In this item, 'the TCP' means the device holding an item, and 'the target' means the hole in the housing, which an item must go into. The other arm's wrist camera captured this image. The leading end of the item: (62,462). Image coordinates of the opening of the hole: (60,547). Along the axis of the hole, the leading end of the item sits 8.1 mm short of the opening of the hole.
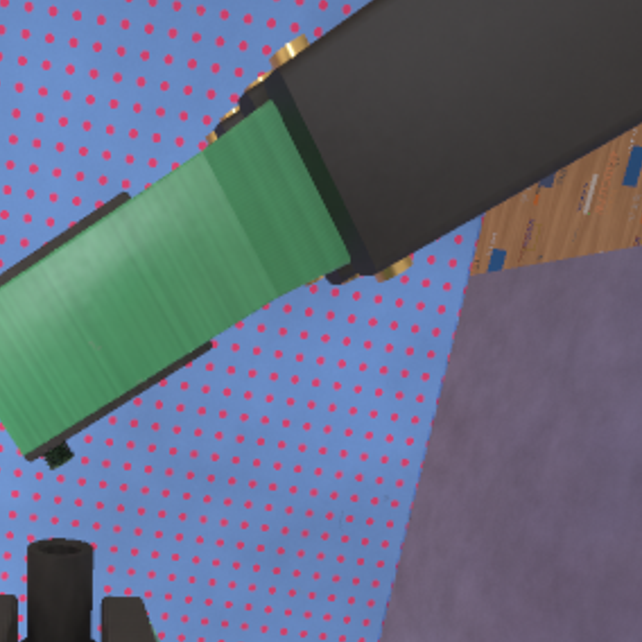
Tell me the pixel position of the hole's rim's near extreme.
(60,553)

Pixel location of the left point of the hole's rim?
(40,547)

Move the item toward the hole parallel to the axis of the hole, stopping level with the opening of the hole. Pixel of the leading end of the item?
(61,511)

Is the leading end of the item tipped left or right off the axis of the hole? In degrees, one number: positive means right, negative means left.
32

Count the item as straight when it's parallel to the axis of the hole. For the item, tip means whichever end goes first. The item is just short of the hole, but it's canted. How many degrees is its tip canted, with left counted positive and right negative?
-32°

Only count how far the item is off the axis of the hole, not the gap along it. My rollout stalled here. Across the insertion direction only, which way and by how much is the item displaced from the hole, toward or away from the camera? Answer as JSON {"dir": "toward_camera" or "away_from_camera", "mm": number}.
{"dir": "away_from_camera", "mm": 20.8}

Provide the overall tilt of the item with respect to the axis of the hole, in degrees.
32
